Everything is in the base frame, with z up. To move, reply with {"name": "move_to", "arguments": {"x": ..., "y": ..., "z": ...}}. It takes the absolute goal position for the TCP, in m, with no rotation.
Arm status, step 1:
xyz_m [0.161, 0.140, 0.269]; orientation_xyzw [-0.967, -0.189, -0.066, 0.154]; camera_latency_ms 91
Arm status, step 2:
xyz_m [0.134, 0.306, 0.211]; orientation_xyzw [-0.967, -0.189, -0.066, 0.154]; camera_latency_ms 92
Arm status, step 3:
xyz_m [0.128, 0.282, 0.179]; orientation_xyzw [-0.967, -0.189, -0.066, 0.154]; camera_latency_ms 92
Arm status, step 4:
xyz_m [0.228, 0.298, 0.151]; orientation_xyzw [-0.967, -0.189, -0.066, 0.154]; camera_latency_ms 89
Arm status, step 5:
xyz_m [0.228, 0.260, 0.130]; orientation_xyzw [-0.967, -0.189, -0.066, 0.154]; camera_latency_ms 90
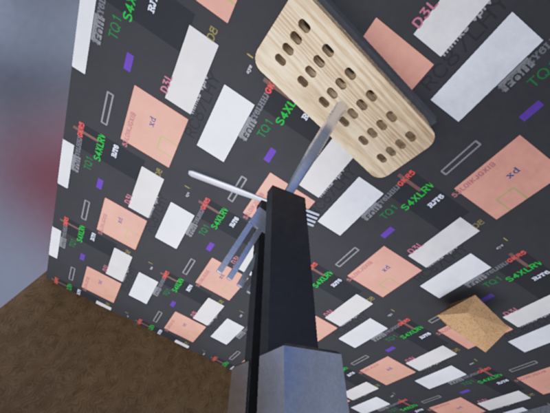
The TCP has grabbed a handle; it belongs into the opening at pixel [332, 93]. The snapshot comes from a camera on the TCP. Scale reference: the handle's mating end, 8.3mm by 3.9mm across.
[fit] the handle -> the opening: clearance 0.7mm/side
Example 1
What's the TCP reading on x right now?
0.228 m

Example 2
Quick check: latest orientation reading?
[-0.967, -0.189, -0.066, 0.154]

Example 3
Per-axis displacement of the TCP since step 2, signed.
[0.094, -0.046, -0.081]
